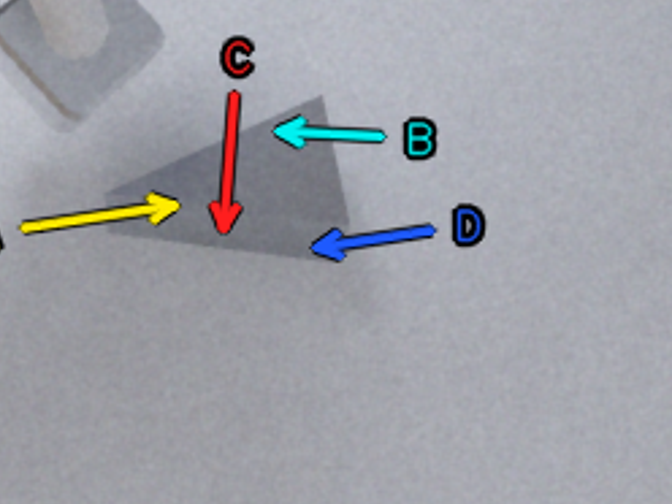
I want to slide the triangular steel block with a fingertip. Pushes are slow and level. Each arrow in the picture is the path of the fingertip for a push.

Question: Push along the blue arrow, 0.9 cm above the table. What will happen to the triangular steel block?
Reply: It slides, and turns clockwise by about 30° (seen from above).

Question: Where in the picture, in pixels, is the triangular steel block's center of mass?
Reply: (255, 191)

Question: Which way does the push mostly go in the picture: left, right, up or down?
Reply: left
